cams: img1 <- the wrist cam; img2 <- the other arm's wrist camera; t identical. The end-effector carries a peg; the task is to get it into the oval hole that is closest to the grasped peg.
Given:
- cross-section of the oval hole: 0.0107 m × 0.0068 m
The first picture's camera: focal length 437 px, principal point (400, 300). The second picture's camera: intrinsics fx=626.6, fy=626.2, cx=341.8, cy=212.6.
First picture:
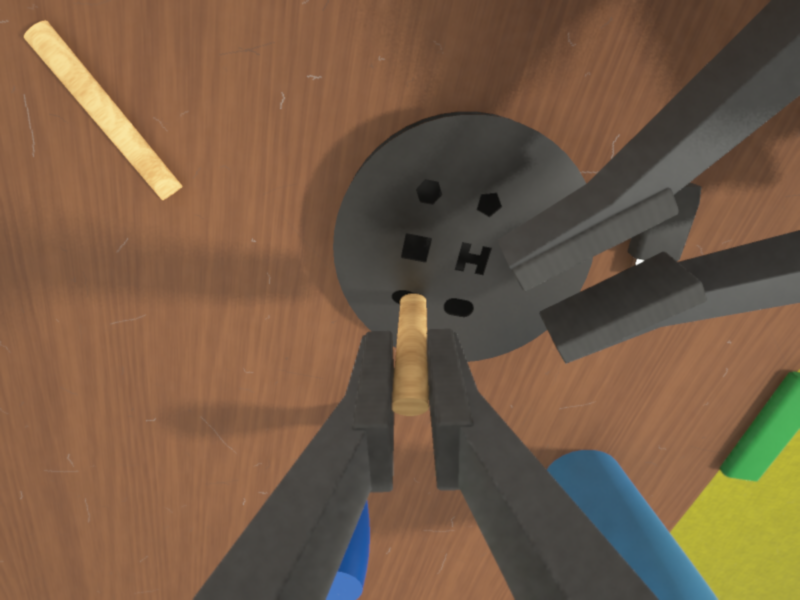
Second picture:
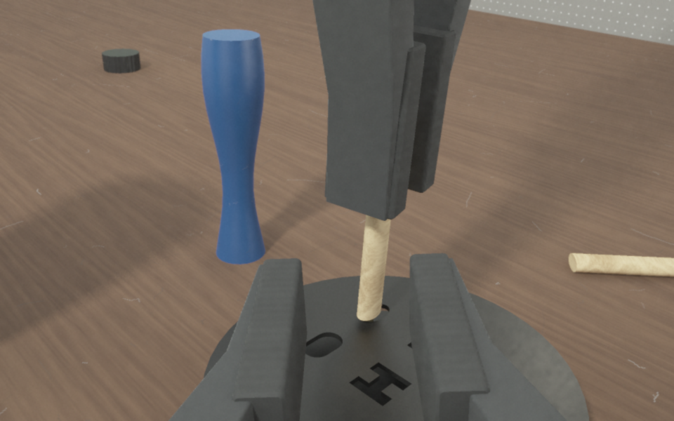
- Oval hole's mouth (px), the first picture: (404, 297)

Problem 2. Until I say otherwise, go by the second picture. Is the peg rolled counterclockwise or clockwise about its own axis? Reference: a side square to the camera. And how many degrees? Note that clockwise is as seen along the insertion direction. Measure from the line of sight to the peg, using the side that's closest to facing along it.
25° clockwise
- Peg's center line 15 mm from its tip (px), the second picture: (373, 268)
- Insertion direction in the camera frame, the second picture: [-0.04, 0.89, 0.45]
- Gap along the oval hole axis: 2 mm
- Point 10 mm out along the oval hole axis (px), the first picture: (404, 310)
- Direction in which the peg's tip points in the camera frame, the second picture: [-0.06, 0.90, 0.44]

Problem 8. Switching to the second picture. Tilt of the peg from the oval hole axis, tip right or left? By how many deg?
1° left
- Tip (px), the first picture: (413, 301)

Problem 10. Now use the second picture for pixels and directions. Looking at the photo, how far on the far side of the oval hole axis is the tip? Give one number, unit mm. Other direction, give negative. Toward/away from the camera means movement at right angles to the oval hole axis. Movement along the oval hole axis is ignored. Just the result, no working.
-3
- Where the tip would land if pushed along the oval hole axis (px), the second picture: (368, 317)

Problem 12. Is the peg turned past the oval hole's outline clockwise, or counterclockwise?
counterclockwise

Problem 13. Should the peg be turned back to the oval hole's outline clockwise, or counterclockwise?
clockwise
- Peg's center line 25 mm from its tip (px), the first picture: (412, 334)
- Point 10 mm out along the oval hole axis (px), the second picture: (377, 284)
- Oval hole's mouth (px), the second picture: (375, 312)
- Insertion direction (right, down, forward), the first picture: [0.01, -0.46, 0.89]
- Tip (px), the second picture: (369, 311)
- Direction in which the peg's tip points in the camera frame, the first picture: [0.04, -0.45, 0.89]
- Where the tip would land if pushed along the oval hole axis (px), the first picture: (413, 298)

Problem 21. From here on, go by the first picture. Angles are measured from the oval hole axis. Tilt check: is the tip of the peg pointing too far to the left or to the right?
right
